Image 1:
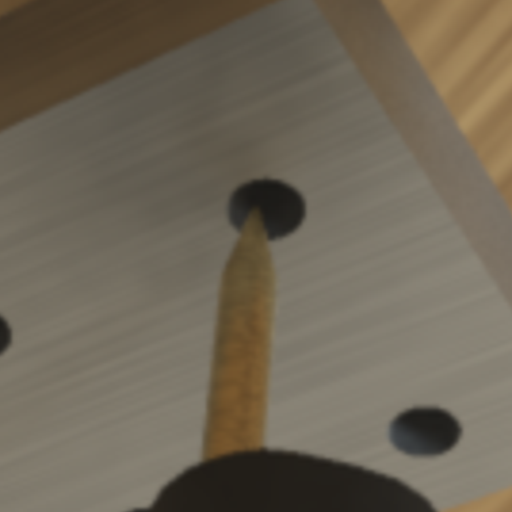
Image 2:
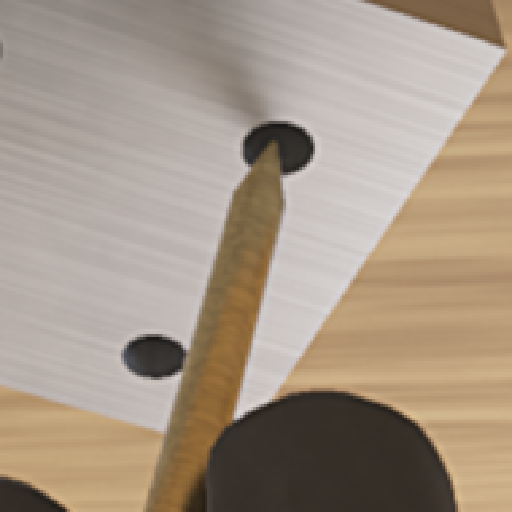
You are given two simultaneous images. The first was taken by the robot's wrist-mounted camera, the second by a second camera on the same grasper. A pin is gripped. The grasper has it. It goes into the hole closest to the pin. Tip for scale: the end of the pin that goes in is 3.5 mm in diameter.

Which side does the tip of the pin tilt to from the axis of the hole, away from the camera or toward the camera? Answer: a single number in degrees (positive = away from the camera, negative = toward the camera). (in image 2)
-4

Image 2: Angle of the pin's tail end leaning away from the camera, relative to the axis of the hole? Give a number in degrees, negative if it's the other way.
4

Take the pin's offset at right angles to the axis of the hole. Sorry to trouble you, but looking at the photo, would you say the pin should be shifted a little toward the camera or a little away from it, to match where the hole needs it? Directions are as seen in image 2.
away

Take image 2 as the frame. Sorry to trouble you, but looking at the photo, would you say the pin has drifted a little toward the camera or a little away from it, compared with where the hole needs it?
toward
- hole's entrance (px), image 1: [266, 209]
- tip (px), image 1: [255, 210]
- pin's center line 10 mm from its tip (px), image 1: [242, 350]
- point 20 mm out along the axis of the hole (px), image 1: [269, 458]
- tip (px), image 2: [273, 144]
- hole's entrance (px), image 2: [277, 149]
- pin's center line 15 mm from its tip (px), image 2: [226, 325]
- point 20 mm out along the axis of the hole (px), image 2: [299, 389]
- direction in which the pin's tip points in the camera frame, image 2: [0.30, -0.60, 0.74]
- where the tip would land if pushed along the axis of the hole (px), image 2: [273, 142]
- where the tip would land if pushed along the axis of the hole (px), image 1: [255, 208]

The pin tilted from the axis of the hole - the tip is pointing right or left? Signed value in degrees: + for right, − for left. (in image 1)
5

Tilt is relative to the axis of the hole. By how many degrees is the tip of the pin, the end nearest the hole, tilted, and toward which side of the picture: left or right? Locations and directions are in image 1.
5° to the right
